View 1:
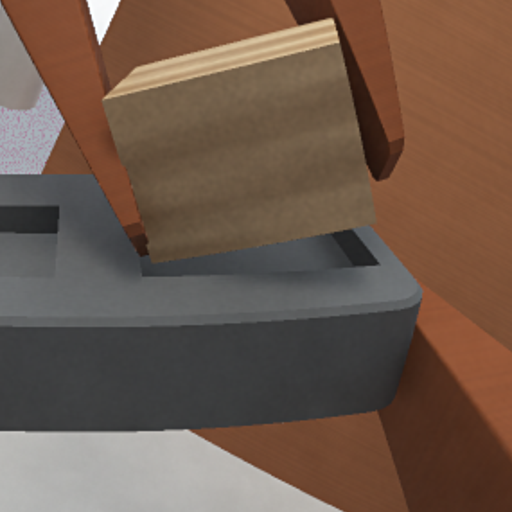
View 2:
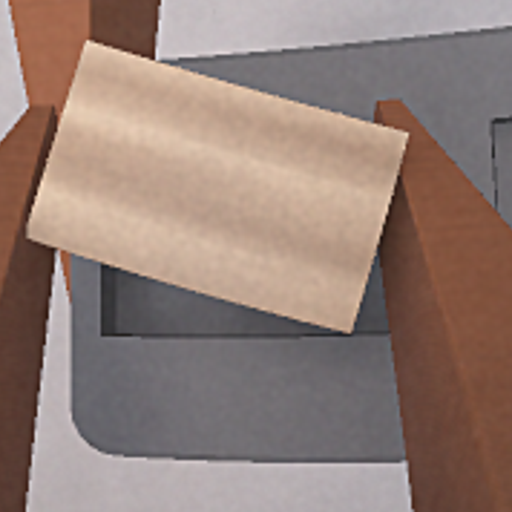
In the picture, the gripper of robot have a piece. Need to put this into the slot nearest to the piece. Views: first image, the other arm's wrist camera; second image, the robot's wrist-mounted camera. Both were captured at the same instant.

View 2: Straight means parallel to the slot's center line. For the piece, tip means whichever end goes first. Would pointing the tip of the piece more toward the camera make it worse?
No
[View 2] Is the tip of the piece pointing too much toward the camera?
No
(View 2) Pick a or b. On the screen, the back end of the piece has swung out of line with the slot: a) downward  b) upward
a
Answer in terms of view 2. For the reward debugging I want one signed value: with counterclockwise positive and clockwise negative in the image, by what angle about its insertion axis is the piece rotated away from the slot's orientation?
-18.4°
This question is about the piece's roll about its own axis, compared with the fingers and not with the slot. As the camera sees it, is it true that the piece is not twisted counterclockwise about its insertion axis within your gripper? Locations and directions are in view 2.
Yes
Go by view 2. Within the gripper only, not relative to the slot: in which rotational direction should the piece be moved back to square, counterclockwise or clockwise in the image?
Counterclockwise
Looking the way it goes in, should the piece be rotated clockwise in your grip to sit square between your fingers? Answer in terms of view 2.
No
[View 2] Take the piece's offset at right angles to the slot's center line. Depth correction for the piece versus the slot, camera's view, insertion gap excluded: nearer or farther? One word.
nearer
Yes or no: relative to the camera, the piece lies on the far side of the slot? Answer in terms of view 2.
Yes
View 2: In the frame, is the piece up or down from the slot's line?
It's up from the line in the frame.
